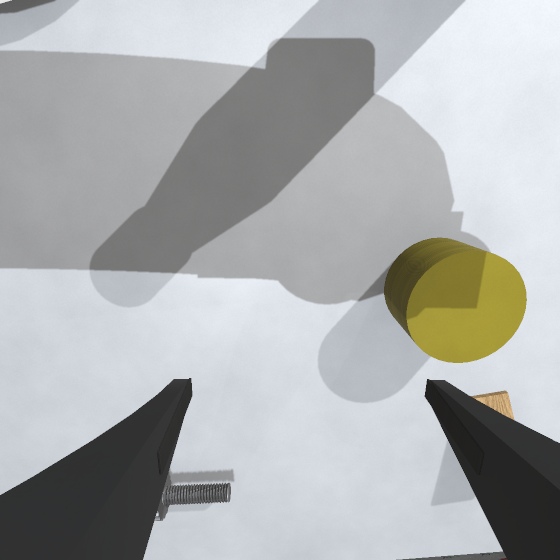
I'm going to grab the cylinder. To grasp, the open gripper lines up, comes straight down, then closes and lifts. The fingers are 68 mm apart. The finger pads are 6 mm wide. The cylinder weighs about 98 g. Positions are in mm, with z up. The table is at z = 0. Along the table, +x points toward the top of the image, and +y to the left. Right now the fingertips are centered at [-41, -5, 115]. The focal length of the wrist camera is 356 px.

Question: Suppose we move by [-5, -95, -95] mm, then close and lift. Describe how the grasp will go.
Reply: A finger hits the cylinder on the way in.
